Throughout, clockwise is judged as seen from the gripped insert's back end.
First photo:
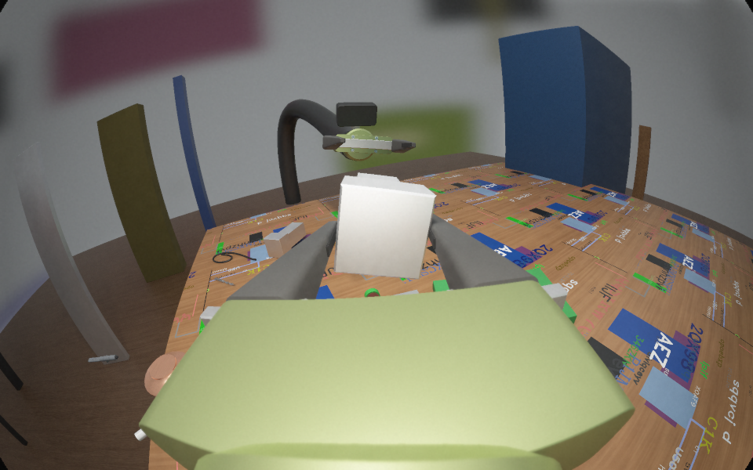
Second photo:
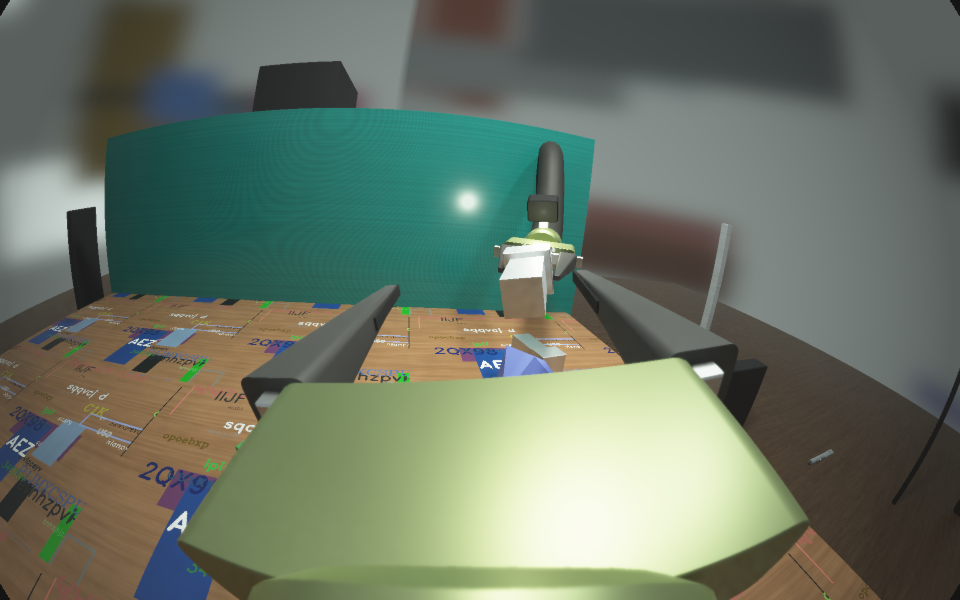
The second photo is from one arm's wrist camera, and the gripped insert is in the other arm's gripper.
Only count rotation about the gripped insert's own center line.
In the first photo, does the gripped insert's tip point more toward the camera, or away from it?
away
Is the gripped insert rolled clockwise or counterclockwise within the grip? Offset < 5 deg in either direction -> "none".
clockwise
